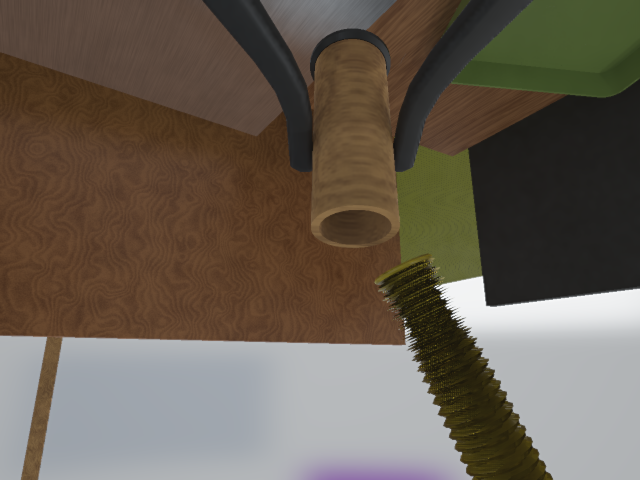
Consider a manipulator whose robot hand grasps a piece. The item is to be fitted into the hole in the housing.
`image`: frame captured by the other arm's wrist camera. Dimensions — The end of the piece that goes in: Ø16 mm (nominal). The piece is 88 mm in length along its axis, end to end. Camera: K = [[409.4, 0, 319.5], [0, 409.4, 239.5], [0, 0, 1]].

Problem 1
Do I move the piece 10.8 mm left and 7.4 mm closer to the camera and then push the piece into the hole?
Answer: No. Tilt the piece's back end 23° left and 14° closer to the camera, pivoting on its leading end. Then make that move, and push it straight in.
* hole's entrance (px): (355, 228)
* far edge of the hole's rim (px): (357, 244)
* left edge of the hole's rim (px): (319, 230)
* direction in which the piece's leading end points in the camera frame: [-0.41, -0.88, 0.26]
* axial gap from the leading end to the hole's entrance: 7.6 mm
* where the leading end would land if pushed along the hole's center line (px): (399, 239)
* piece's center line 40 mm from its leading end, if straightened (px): (417, 450)
